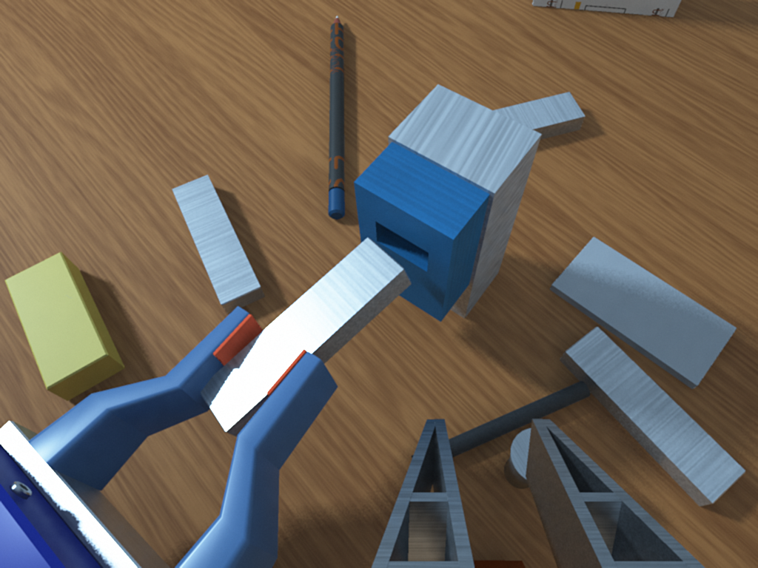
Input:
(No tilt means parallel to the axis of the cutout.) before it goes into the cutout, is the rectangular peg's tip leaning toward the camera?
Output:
yes
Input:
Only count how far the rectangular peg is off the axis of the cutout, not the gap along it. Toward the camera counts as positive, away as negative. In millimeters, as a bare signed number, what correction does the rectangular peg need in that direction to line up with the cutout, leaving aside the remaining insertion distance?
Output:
-2
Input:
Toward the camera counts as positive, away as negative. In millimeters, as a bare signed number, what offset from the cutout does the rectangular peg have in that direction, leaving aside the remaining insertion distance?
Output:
2
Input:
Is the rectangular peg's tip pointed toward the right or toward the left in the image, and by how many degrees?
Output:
Toward the right, 7.6°
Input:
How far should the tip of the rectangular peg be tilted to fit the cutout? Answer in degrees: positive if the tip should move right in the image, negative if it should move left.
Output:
-7.6°
